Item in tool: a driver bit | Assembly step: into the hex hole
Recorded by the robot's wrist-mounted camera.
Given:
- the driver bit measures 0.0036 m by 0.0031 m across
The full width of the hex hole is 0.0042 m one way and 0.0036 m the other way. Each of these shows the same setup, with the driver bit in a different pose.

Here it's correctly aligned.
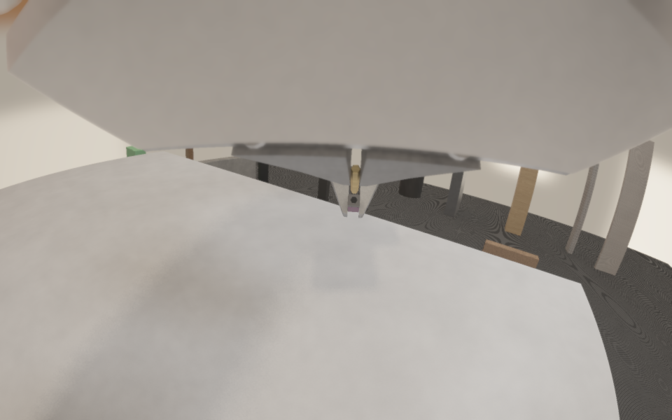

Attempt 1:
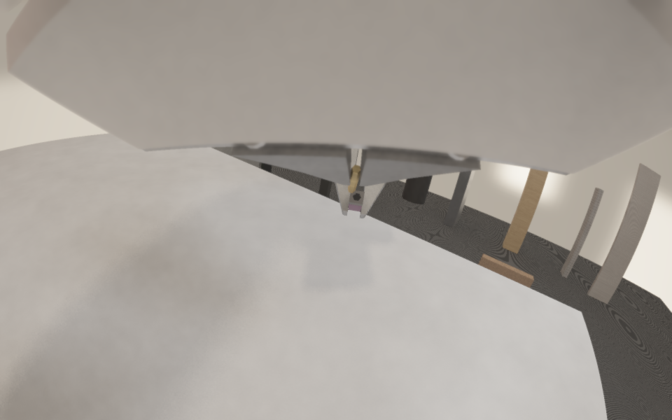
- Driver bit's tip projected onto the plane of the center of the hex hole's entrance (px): (351, 191)

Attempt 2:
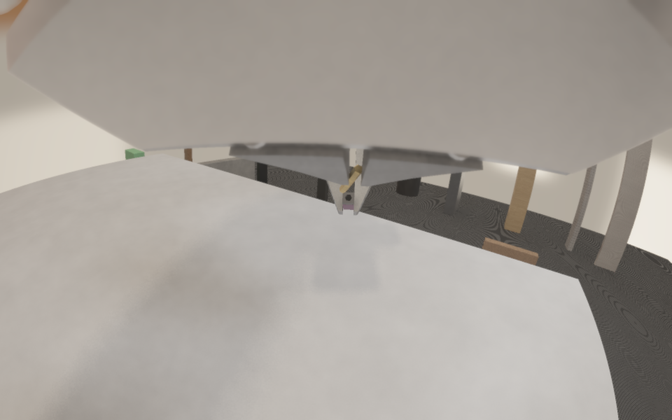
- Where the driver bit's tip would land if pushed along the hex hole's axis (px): (344, 200)

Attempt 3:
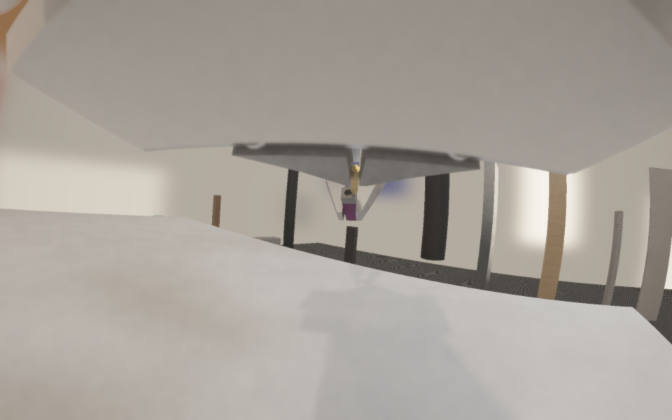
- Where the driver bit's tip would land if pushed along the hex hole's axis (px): (354, 193)

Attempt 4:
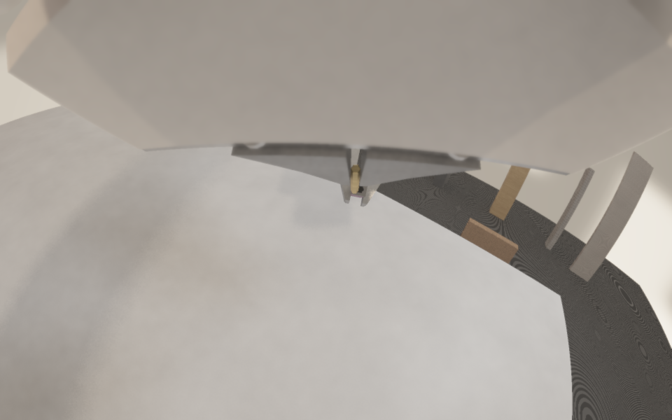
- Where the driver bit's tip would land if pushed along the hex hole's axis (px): (353, 190)

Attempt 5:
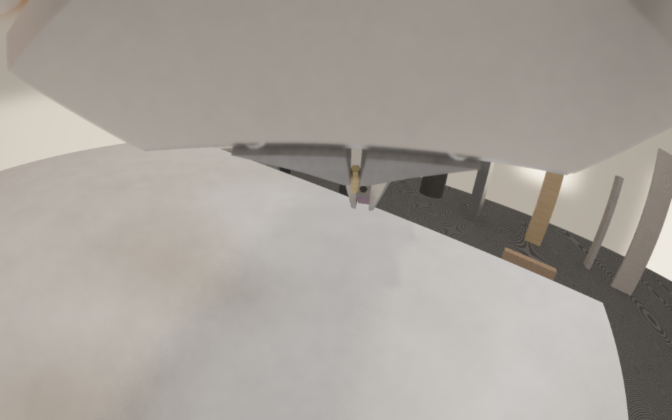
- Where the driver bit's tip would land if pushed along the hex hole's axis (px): (354, 191)

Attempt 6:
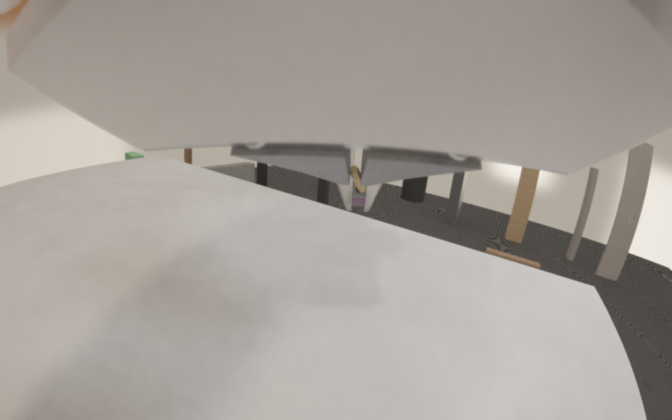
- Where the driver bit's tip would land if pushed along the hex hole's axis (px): (361, 190)

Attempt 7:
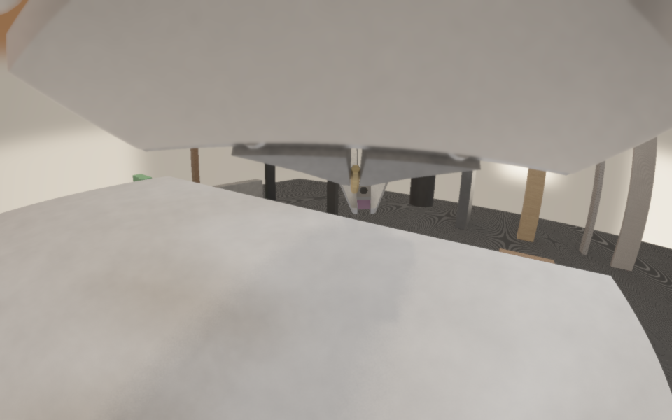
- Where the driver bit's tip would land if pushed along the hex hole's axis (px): (354, 190)
